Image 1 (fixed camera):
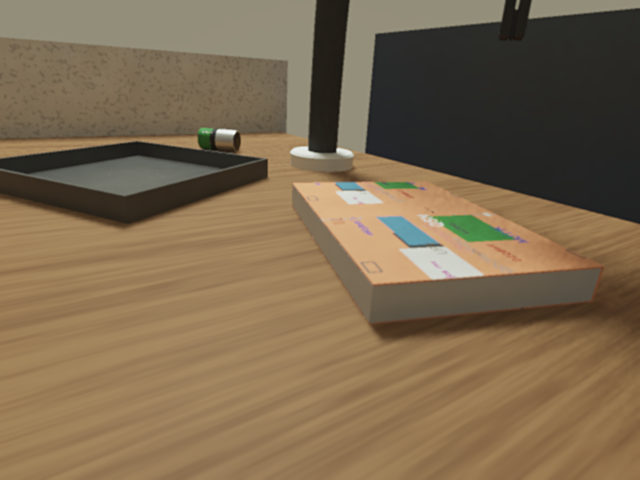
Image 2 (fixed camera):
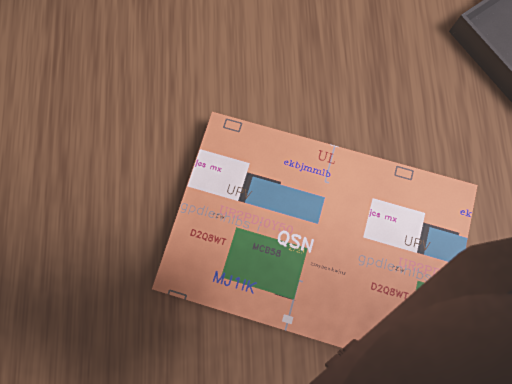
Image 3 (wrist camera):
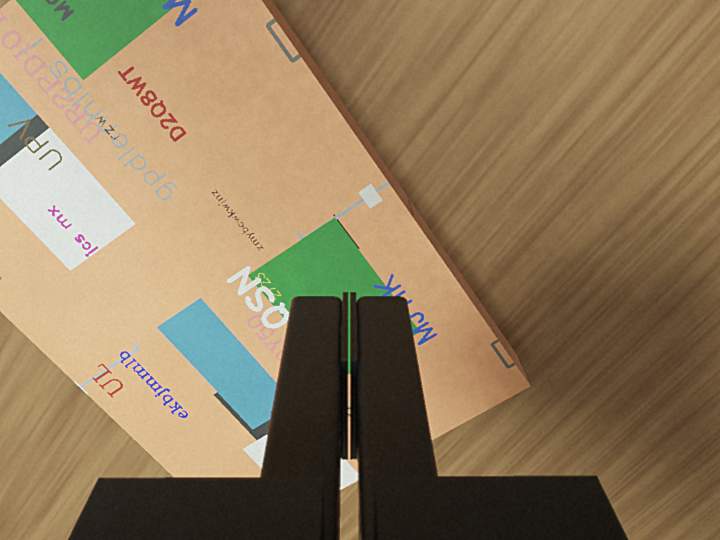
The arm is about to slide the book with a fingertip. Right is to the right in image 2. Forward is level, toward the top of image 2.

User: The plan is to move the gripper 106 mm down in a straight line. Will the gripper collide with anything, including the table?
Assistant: No
